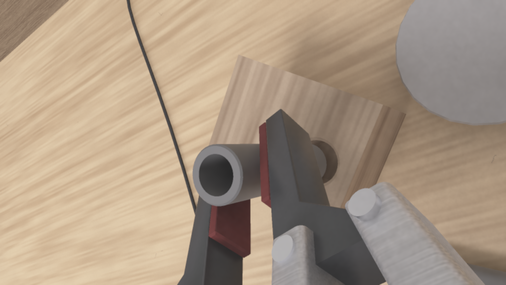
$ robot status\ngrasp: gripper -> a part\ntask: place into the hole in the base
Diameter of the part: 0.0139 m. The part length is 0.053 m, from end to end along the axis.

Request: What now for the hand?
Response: It's lined up and straight, so slide it straight in.

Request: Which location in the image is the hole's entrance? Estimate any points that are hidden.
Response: [315, 162]

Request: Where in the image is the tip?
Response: [307, 163]

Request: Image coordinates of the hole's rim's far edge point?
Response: [294, 165]

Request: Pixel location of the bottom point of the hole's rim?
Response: [318, 184]

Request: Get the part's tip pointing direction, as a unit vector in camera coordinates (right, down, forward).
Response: [0.51, 0.00, 0.86]

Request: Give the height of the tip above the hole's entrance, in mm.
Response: 7.0 mm

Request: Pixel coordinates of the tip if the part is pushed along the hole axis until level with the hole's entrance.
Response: [314, 162]

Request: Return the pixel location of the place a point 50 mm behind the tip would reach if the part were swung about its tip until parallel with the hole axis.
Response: [223, 174]
